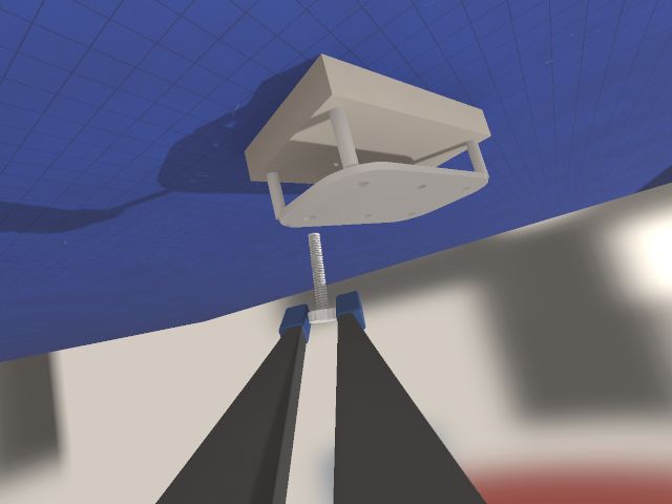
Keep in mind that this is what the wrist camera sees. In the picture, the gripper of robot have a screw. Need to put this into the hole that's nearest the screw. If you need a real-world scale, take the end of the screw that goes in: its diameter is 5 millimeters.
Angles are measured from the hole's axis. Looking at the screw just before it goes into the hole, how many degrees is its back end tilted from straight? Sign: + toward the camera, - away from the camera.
+8°

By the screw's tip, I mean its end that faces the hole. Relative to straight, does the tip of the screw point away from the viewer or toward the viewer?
away

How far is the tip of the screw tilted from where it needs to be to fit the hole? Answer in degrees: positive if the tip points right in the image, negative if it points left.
+6°
